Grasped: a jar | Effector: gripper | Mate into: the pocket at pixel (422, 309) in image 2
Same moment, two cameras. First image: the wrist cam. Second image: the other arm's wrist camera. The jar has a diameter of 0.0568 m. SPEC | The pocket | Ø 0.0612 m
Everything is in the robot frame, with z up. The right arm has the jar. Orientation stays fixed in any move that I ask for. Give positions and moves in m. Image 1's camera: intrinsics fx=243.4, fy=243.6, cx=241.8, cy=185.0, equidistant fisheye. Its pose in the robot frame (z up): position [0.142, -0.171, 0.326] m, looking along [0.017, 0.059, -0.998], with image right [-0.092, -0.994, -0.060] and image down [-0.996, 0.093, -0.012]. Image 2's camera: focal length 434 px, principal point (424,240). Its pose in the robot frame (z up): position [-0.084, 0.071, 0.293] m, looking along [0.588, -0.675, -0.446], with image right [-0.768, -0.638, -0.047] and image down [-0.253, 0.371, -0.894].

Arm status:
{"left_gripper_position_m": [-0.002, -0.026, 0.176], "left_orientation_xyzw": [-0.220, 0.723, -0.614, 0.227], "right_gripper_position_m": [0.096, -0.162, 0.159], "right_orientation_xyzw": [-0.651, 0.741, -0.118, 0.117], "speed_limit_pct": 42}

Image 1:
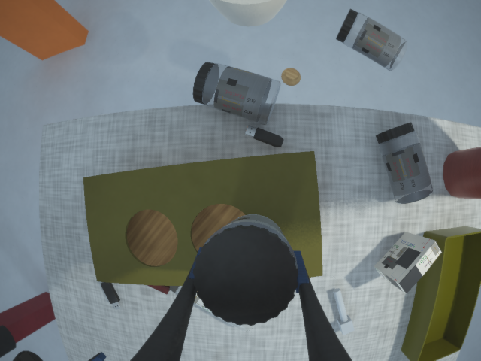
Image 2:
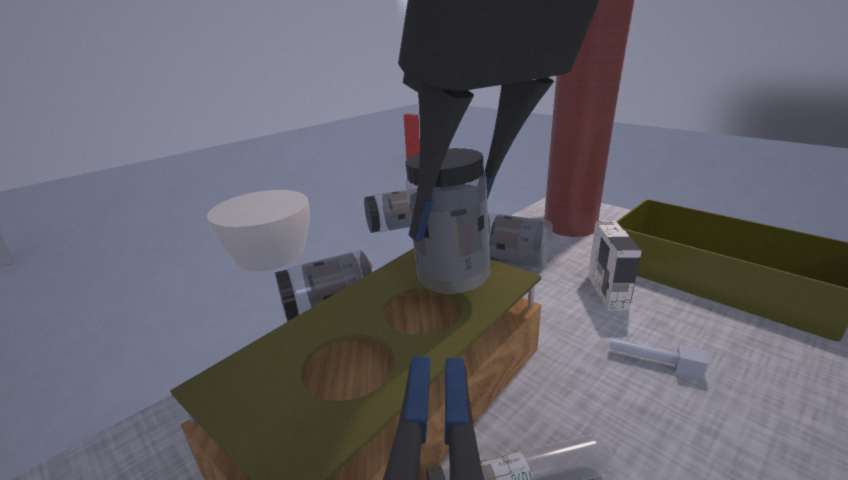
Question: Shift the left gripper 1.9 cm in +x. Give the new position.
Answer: [0.017, -0.026, 0.176]
